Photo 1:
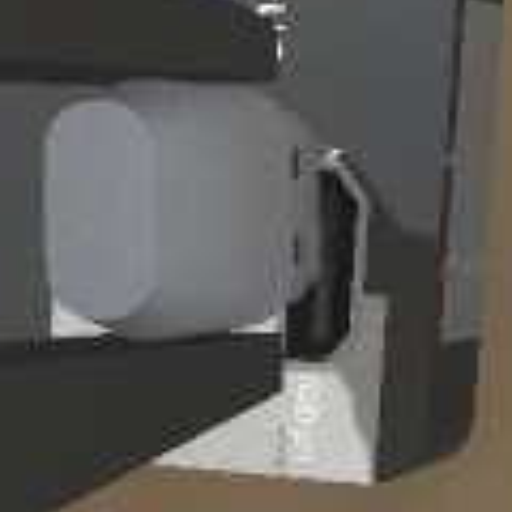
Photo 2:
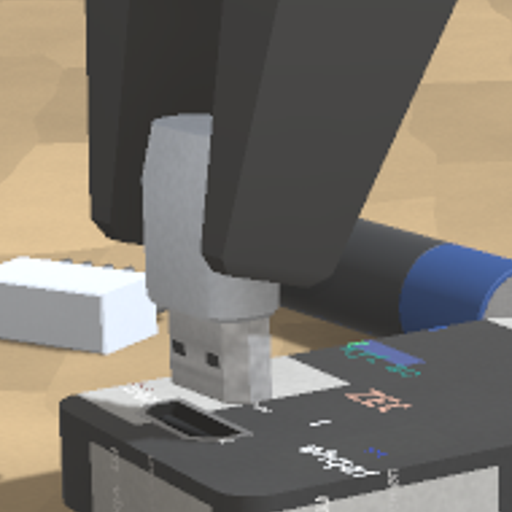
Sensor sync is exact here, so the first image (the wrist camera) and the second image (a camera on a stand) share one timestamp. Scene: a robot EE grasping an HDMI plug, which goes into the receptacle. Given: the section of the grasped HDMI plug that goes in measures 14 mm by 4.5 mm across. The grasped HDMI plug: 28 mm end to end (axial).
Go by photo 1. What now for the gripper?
Roll the HDMI plug 5 deg clockwise, as seen from its tail end. Shift the HDMI plug 4.6 mm down in the image. Then slide it straight in.
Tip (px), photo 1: [290, 206]
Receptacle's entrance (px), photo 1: [321, 266]
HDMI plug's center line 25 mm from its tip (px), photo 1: [122, 209]
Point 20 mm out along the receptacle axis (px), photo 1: [199, 276]
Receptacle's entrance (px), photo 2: [188, 421]
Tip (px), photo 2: [215, 390]
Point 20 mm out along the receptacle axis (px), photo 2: [181, 234]
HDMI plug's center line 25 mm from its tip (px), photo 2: [206, 153]
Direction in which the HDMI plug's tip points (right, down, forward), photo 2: [0.04, 0.99, 0.16]
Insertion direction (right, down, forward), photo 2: [0.04, 0.99, 0.16]
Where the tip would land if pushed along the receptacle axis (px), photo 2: [216, 429]
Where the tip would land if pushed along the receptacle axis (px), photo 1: [314, 206]
